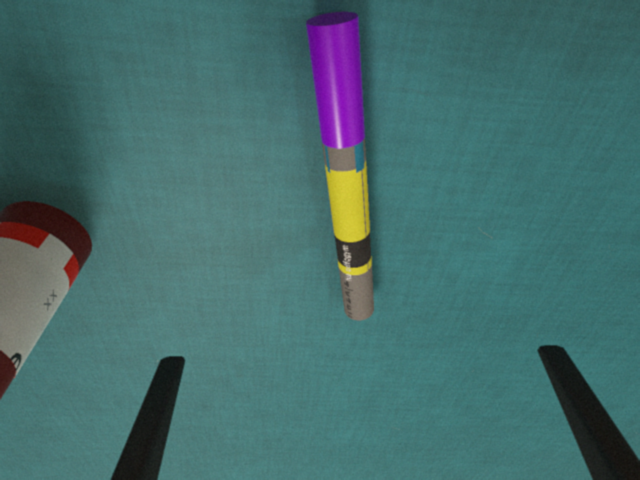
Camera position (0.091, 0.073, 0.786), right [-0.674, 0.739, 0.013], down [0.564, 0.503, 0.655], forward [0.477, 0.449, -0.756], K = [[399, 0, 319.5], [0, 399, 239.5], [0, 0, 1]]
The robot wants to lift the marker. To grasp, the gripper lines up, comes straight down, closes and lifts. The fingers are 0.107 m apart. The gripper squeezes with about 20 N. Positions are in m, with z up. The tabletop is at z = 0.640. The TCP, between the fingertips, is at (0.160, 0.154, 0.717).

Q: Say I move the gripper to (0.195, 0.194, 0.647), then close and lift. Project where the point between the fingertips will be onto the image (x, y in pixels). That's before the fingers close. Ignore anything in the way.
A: (354, 295)

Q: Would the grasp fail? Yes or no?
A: No
